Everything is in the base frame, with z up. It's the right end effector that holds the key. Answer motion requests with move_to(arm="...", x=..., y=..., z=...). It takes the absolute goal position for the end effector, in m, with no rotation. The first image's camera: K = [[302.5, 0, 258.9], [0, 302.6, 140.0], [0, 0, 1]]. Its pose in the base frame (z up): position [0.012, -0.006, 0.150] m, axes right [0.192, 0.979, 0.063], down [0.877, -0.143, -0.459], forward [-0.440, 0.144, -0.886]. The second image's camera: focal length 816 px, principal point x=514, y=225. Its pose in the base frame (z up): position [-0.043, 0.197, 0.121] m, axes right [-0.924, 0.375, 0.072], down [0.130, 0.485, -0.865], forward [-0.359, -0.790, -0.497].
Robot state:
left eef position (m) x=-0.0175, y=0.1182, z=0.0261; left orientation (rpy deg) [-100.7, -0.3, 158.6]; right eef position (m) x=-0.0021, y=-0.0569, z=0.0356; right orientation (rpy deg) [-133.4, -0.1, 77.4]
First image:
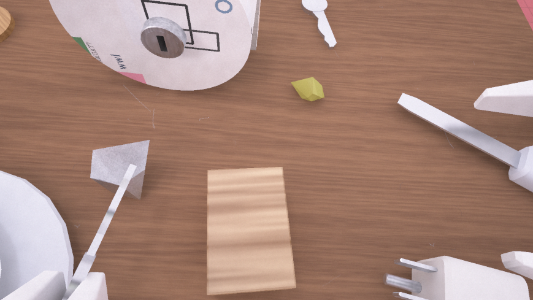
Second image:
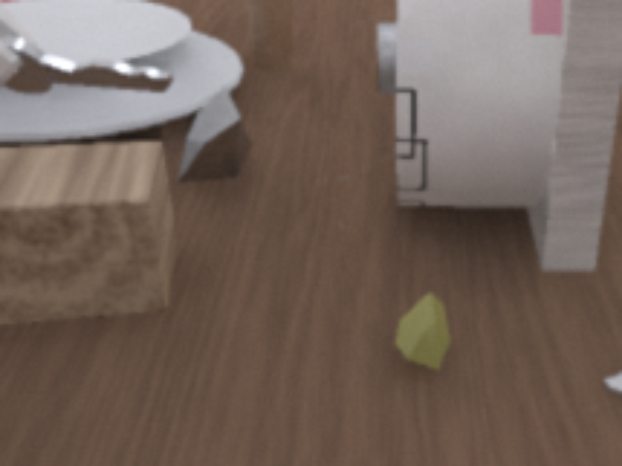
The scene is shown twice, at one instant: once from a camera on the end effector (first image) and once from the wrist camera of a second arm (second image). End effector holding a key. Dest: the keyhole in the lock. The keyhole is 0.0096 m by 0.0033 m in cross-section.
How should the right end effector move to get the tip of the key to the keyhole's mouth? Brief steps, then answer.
Now at x=-0.0021, y=-0.0569, z=0.0356
Move by x=-0.0552, y=0.0156, z=0.0080
x: -0.0021 - 0.0552 = -0.0573
y: -0.0569 + 0.0156 = -0.0413
z: 0.0356 + 0.0080 = 0.0436
Final answer: move_to(arm="right", x=-0.0573, y=-0.0413, z=0.0436)
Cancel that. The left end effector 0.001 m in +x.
move_to(arm="left", x=-0.0165, y=0.1182, z=0.0261)
